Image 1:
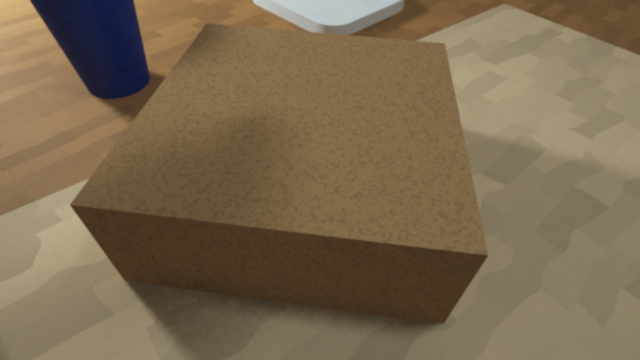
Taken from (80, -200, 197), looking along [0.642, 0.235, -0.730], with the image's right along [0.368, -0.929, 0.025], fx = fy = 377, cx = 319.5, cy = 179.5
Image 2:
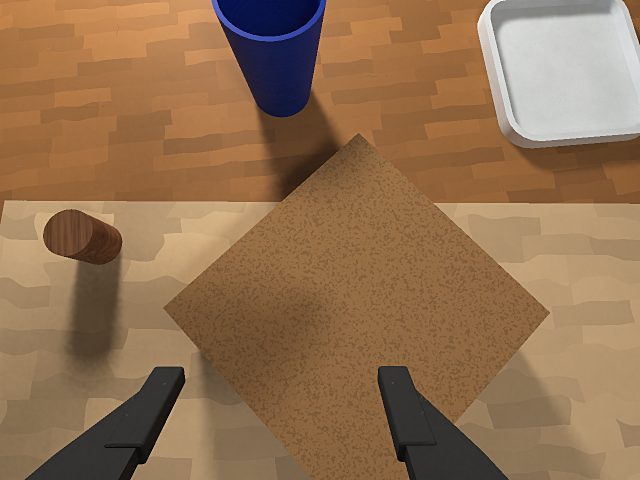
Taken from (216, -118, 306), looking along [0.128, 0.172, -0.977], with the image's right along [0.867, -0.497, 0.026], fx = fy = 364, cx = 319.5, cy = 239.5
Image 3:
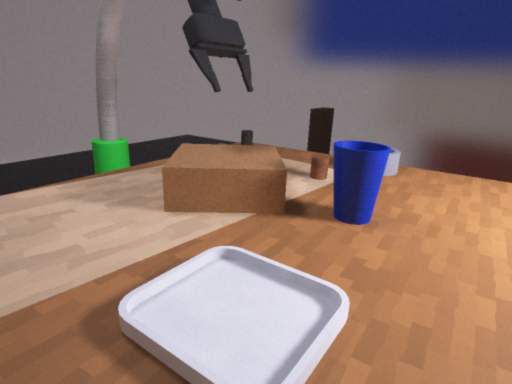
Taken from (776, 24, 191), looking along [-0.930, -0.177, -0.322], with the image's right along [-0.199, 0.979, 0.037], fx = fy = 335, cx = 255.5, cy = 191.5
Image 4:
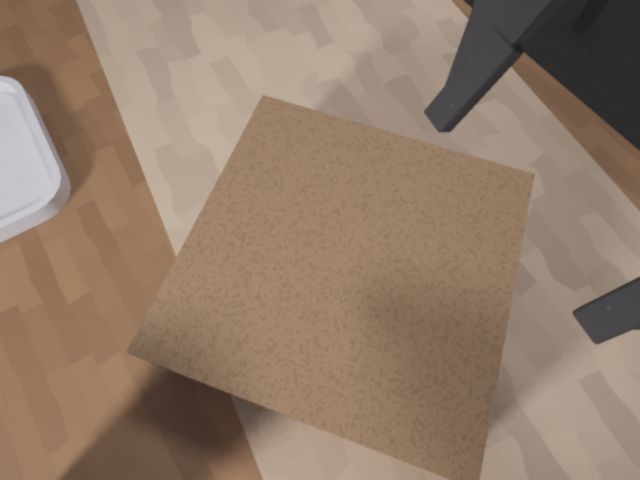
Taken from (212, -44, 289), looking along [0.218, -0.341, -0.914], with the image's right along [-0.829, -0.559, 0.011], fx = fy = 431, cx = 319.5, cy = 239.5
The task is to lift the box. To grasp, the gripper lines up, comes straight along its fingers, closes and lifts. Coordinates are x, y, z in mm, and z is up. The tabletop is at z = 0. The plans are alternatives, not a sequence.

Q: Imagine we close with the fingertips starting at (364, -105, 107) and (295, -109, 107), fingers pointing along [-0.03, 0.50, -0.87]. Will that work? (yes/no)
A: no

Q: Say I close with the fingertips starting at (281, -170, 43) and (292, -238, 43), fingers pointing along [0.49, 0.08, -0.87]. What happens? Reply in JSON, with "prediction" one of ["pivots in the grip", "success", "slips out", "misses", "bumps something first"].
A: {"prediction": "bumps something first"}

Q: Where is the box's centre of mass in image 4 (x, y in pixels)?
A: (345, 274)
